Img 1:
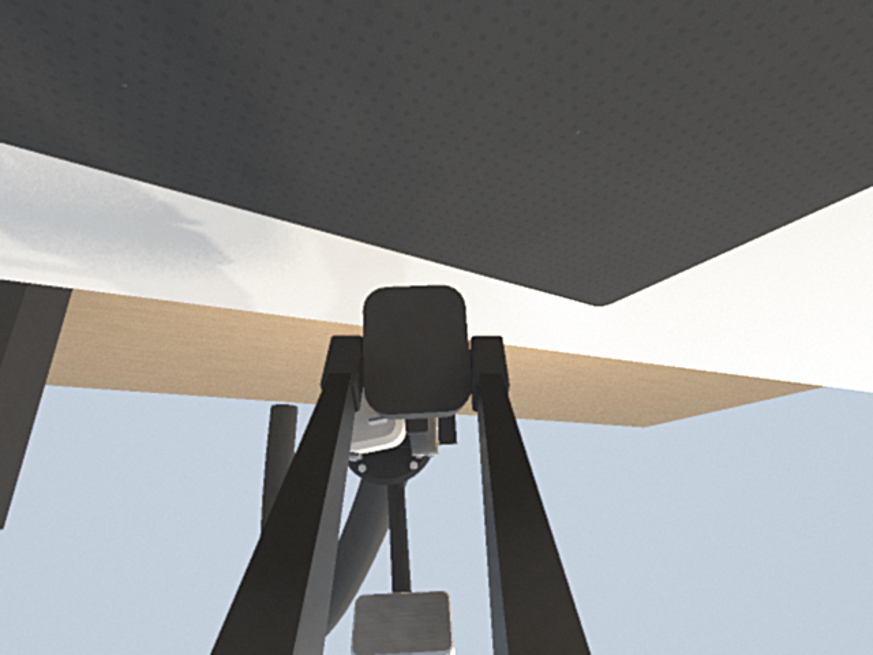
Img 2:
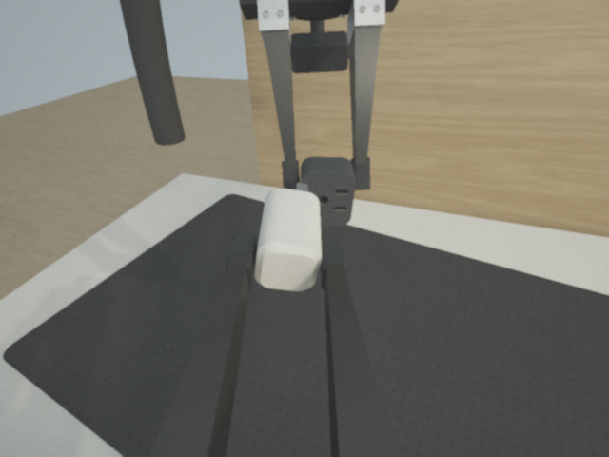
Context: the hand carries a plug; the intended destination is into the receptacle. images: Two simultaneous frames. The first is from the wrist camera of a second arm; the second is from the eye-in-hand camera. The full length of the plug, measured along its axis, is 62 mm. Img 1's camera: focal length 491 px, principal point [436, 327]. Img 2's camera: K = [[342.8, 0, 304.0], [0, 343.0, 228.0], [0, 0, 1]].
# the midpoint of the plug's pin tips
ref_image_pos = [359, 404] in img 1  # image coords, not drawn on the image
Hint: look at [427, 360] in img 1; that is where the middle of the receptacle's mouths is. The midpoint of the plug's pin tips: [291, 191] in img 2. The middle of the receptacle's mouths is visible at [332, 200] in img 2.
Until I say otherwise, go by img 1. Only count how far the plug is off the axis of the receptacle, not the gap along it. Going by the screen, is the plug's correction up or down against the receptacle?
The correction is up on the screen.
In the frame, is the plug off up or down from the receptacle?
down
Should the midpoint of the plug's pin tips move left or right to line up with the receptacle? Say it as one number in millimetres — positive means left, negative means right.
-24
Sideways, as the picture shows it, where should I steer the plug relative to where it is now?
Further right
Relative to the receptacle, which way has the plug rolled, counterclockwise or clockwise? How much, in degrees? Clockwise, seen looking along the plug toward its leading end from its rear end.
8.6° clockwise
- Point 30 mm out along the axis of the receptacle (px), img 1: [425, 374]
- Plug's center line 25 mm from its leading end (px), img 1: [366, 411]
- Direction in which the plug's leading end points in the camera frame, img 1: [0.04, -0.26, -0.96]
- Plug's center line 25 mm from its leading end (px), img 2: [290, 219]
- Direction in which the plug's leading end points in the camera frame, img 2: [0.01, -0.66, 0.75]
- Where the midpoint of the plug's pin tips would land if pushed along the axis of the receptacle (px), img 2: [292, 182]
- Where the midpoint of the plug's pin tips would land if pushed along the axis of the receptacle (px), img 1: [355, 401]
